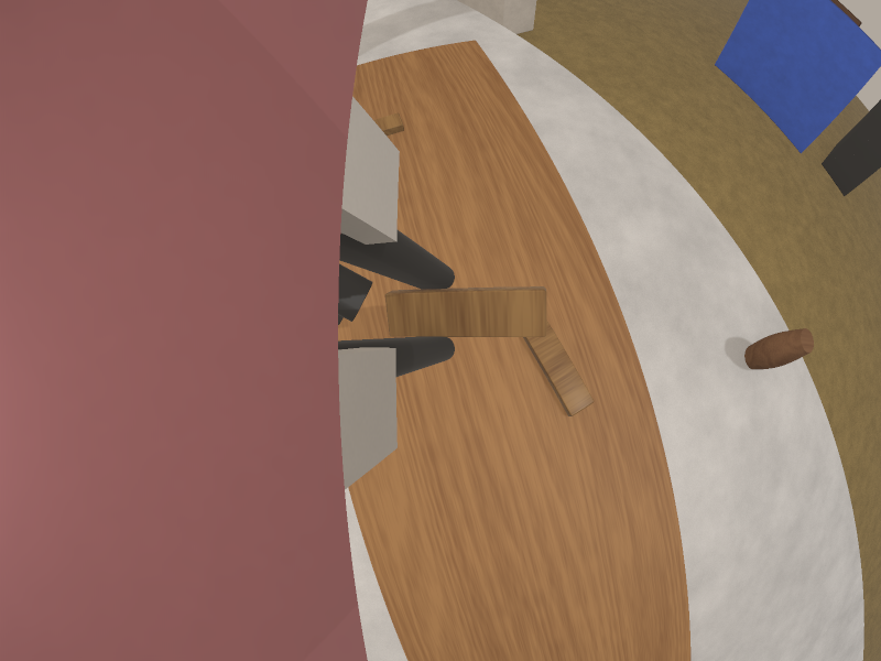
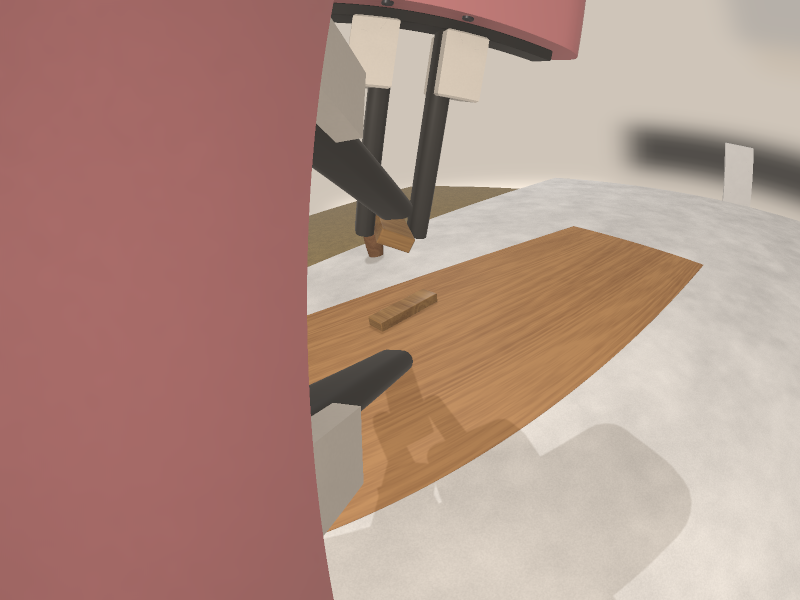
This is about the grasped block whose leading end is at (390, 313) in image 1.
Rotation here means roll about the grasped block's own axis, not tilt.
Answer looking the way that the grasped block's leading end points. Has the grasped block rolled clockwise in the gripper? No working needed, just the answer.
no
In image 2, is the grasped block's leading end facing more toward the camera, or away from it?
toward
